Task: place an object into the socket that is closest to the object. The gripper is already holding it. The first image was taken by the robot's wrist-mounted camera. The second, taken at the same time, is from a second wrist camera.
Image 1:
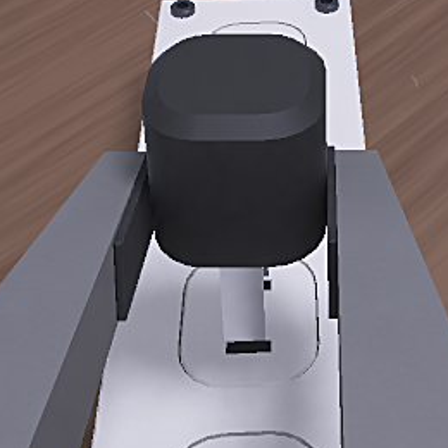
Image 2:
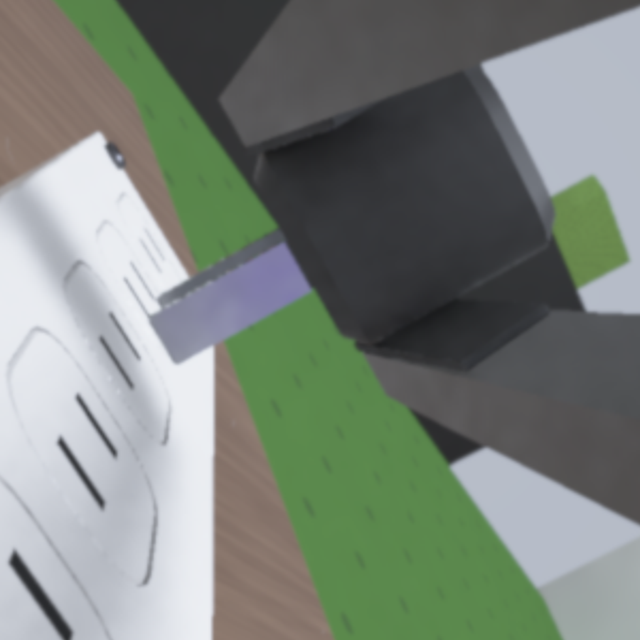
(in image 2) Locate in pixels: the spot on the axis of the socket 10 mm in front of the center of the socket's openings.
x=193, y=307

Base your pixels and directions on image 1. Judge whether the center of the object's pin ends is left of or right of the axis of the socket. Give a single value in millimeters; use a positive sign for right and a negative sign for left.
-0.2

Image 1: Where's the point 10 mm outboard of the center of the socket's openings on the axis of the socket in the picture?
x=246, y=271

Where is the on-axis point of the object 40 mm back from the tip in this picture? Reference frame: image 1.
x=236, y=104

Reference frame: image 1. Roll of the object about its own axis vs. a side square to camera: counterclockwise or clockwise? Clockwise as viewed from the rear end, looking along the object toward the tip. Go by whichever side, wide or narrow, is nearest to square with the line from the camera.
clockwise

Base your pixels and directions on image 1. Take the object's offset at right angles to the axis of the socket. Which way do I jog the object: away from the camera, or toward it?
away

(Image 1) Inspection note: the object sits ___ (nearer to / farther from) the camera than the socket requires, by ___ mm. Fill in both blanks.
Nearer to, 3.5 mm

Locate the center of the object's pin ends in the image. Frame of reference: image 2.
x=164, y=330

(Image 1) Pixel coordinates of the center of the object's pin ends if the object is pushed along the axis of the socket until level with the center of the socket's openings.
x=249, y=332

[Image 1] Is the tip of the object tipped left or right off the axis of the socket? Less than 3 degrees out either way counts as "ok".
ok

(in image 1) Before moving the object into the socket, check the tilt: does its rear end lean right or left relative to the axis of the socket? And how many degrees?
right, 1 degree

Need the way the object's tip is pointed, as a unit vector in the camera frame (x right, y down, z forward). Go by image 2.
[-0.87, 0.49, 0.01]

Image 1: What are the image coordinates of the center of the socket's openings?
x=249, y=315

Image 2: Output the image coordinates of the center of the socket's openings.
x=121, y=348

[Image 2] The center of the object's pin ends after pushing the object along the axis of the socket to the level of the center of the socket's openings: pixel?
x=118, y=356

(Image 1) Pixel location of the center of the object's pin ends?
x=247, y=305

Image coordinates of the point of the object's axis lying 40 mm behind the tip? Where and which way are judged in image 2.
x=462, y=163
